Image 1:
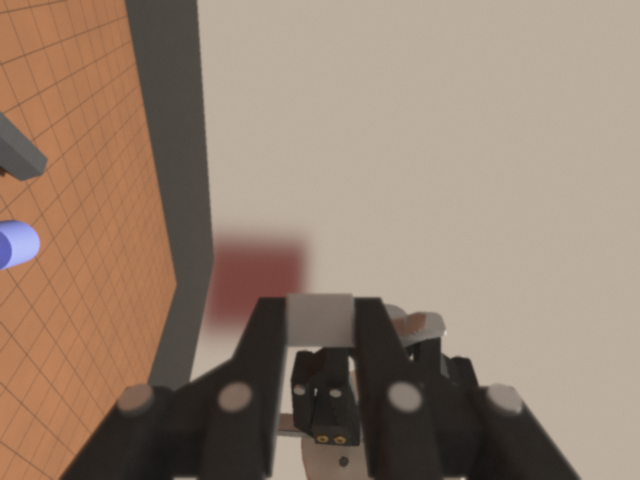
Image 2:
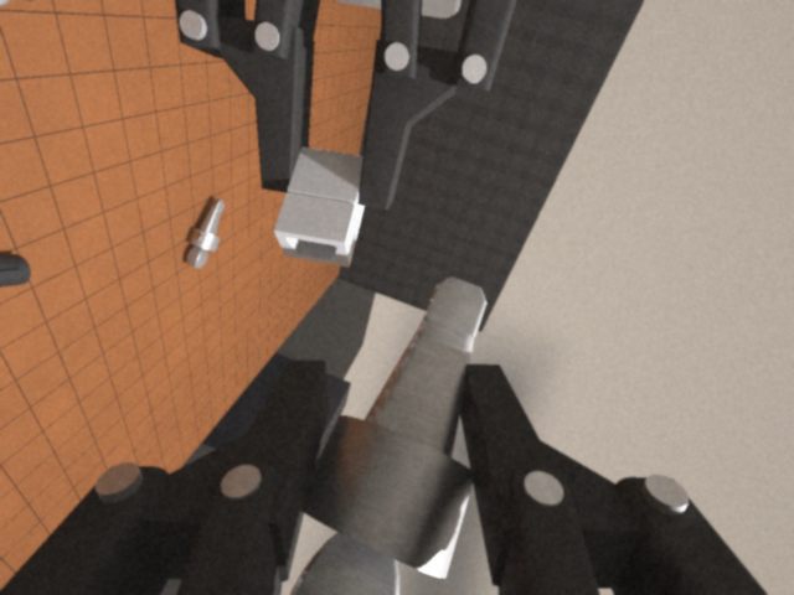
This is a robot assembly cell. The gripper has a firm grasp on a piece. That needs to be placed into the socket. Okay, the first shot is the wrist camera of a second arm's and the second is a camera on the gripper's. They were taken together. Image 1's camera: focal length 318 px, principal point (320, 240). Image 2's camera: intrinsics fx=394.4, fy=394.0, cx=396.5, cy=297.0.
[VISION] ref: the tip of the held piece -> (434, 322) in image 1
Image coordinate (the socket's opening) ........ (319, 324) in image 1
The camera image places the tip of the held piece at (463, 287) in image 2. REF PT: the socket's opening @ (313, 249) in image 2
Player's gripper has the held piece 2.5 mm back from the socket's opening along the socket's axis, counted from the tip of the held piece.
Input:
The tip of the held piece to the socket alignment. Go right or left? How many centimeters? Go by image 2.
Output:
3.45 cm left

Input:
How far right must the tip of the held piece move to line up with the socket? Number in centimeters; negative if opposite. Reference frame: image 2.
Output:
-3.45

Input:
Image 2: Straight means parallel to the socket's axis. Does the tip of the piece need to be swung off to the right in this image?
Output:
No.

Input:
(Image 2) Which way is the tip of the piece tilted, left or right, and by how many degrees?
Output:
Right, 13 degrees

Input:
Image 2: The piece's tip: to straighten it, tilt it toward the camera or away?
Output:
Toward, by 4°.

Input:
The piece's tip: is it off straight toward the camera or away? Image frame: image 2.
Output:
Away, by 4°.
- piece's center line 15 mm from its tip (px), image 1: (410, 327)
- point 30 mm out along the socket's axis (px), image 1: (319, 328)
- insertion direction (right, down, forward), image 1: [0.00, -0.30, -0.95]
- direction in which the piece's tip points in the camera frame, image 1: [0.22, -0.37, -0.90]
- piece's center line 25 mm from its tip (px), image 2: (425, 390)
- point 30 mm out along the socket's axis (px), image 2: (276, 382)
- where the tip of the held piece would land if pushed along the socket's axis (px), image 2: (465, 277)
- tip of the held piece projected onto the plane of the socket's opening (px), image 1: (437, 321)

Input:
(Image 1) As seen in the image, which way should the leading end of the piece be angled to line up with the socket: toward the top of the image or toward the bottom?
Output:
bottom

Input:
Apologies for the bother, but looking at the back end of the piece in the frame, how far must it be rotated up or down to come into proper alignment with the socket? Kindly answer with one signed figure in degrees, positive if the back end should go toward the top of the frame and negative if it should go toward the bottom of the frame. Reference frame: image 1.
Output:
+4°
